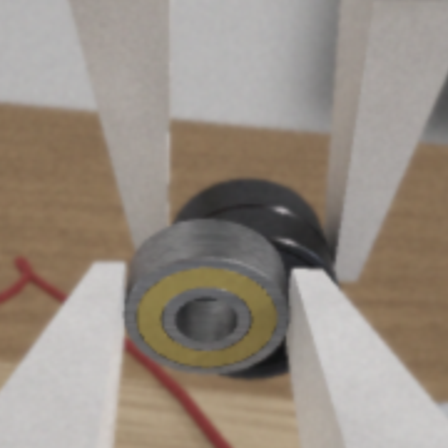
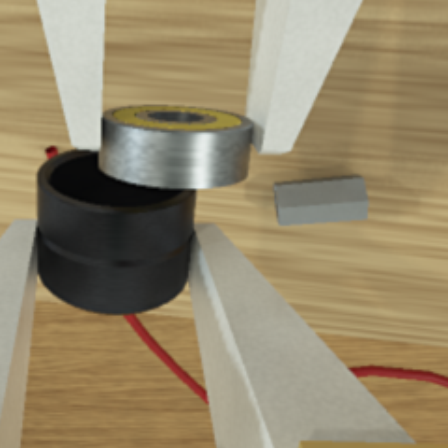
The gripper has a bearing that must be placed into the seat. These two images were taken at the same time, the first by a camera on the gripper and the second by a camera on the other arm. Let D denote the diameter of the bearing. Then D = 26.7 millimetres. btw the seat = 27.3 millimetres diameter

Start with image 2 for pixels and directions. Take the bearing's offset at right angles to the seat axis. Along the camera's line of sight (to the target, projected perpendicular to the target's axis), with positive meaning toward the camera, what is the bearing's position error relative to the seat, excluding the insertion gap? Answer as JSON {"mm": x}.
{"mm": 10.7}

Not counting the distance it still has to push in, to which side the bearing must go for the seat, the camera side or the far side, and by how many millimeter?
To the far side, 10.7 mm.

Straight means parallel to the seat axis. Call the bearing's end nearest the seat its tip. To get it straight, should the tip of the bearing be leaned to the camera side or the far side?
Lean it 9° to the far side.

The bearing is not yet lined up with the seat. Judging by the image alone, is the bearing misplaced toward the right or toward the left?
Toward the right
